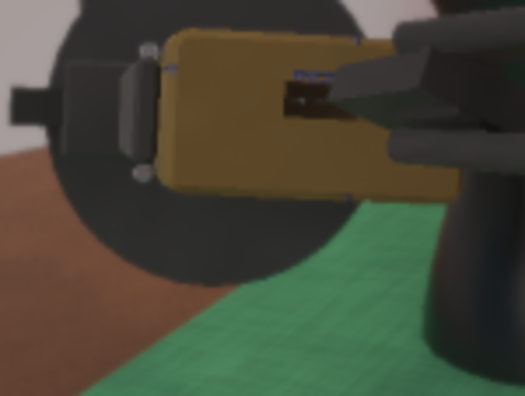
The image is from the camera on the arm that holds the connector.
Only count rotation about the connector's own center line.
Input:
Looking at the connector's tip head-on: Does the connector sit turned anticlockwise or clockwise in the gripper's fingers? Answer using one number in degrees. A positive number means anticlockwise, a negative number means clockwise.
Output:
19.8
